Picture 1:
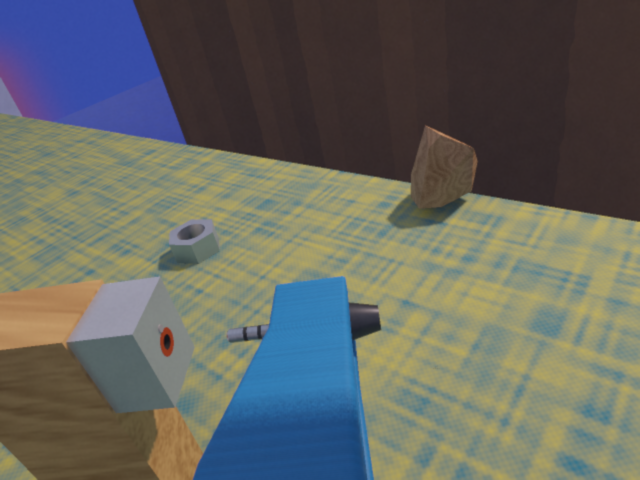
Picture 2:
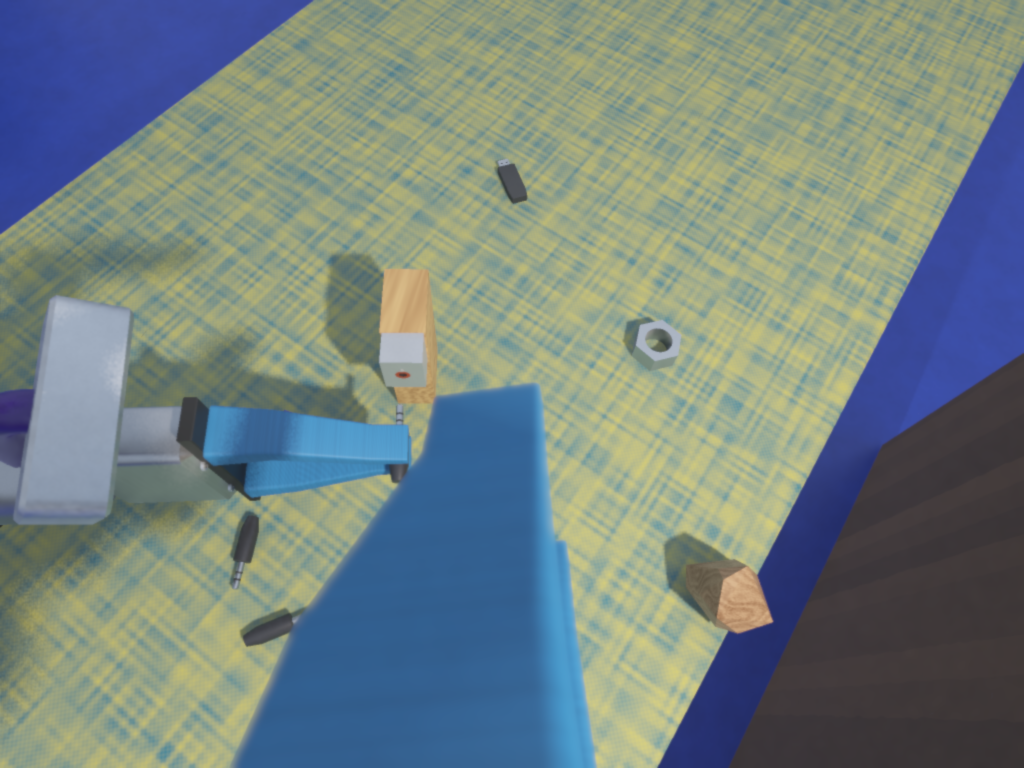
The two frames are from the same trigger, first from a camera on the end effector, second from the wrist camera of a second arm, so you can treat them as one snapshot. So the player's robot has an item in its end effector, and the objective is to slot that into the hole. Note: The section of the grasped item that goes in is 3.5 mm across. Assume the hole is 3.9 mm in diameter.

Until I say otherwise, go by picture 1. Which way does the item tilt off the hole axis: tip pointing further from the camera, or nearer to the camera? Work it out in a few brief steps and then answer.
If it were straight, the item would be seen about 70° from end-on
It's seen about 73° from end-on
Its rear end leans 73 - 70 = 3° further from the camera, so its tip points nearer to the camera
So: Nearer
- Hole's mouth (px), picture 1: (167, 341)
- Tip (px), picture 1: (228, 336)
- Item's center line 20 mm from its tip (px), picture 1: (308, 326)
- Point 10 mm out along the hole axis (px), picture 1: (204, 337)
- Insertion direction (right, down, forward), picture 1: [-0.98, 0.14, 0.13]
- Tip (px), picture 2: (399, 405)
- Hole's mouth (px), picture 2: (402, 374)
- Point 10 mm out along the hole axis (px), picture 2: (401, 393)
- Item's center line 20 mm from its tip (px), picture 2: (399, 445)
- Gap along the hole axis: 16.1 mm
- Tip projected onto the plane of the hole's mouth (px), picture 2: (401, 374)
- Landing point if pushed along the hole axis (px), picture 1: (166, 343)
